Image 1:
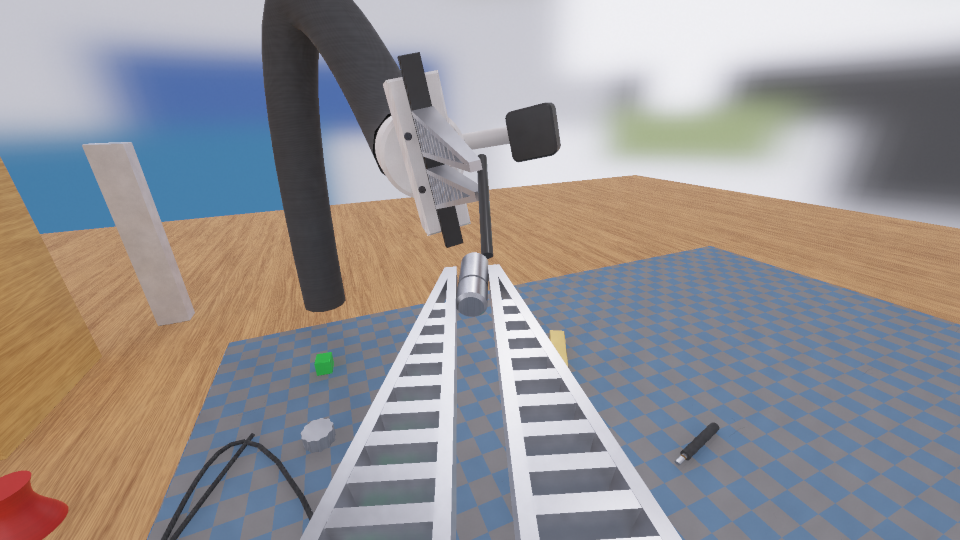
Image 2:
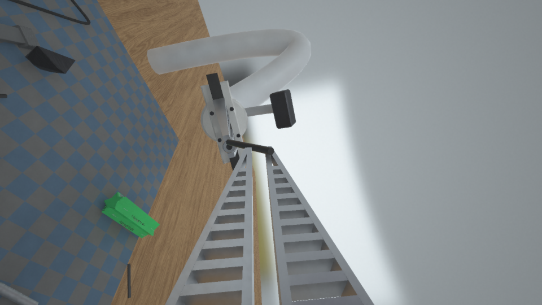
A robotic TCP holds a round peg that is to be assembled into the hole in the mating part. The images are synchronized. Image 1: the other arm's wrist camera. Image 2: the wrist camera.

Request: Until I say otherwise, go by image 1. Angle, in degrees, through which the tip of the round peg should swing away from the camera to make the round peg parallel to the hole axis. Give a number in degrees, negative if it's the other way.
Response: -27

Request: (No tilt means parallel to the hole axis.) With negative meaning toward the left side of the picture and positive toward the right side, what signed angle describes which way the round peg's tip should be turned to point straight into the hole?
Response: -5°

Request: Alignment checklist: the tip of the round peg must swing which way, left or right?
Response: left

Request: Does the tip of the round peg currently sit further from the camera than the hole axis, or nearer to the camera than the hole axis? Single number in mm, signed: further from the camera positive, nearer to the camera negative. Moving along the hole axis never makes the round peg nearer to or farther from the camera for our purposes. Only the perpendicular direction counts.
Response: -1.0

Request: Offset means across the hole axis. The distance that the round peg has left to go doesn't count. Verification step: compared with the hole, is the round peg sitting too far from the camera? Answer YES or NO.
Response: NO

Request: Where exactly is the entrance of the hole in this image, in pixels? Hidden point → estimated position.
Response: (474, 263)

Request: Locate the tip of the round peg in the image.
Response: (487, 255)

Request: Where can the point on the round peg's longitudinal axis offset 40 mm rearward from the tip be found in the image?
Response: (482, 174)

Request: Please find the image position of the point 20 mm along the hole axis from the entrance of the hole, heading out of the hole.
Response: (477, 236)

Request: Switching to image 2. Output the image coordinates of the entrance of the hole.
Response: (229, 146)

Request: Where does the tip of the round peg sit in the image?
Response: (228, 142)

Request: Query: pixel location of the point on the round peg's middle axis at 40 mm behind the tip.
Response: (260, 149)

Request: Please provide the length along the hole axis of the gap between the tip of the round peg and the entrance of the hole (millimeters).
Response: 4.2 mm

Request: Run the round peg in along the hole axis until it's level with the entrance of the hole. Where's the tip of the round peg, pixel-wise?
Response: (228, 141)

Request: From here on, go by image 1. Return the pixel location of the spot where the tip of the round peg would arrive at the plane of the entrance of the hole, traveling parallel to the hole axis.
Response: (487, 262)
